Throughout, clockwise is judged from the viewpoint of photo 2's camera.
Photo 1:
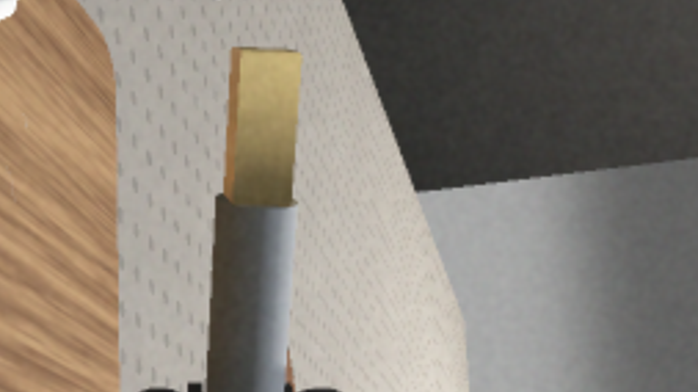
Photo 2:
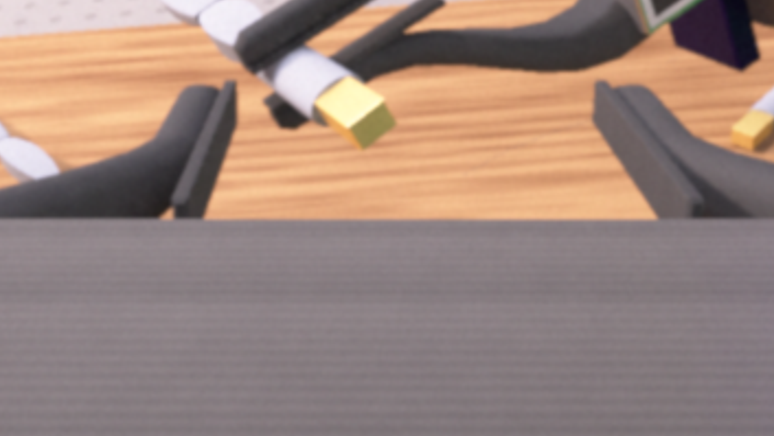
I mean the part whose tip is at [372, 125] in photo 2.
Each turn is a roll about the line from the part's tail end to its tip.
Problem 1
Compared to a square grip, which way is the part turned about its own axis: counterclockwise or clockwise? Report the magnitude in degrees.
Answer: Counterclockwise, 4.2°
